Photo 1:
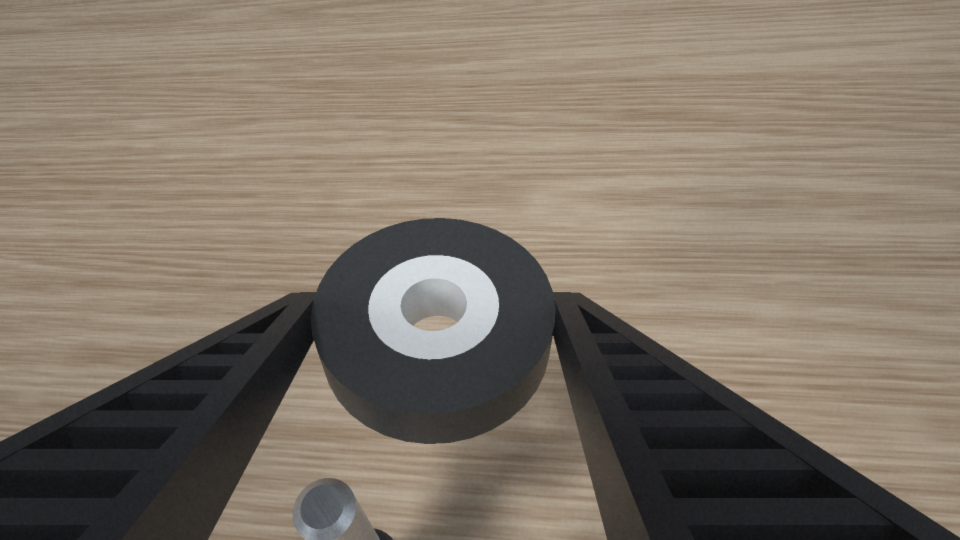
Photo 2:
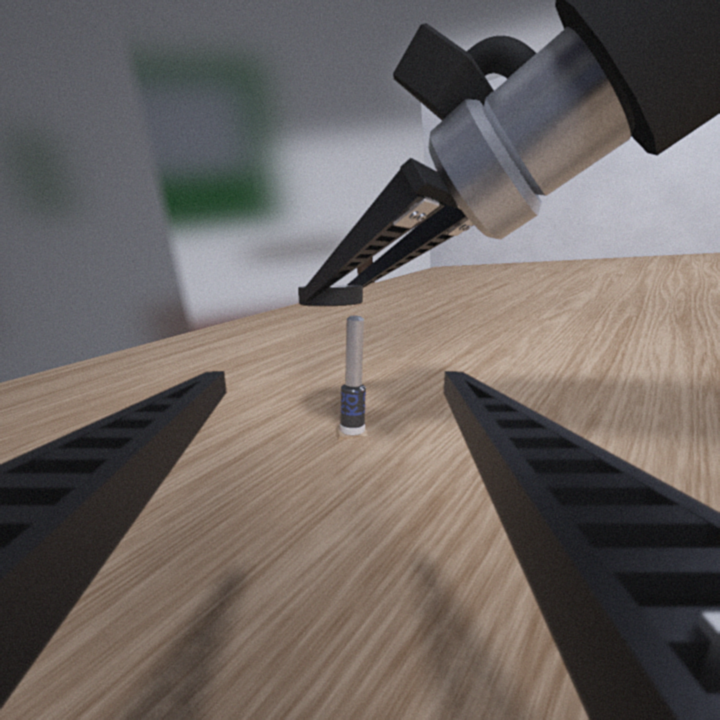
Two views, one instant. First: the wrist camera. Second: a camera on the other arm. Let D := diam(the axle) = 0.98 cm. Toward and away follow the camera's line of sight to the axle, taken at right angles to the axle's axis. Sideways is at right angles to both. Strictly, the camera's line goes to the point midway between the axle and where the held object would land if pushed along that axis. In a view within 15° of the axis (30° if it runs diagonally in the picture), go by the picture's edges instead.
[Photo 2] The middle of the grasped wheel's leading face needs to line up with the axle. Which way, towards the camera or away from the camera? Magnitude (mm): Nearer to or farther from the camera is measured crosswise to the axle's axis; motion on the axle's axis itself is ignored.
29 mm towards
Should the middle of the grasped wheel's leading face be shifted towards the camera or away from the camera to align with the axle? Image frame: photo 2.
Towards
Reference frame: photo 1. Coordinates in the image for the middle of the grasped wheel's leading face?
(436, 340)
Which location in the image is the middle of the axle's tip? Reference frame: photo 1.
(322, 506)
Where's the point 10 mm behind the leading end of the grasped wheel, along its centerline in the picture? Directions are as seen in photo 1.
(434, 305)
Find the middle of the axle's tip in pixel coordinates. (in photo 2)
(355, 316)
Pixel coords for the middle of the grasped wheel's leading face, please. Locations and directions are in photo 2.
(331, 303)
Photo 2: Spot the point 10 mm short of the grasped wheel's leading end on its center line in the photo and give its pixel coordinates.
(330, 287)
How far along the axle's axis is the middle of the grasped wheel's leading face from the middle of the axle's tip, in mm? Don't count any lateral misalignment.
3 mm
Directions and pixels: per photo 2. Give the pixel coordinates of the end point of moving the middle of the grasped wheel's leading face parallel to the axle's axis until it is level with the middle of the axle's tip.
(331, 308)
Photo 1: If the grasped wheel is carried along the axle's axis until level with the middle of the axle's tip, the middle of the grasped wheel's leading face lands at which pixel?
(437, 348)
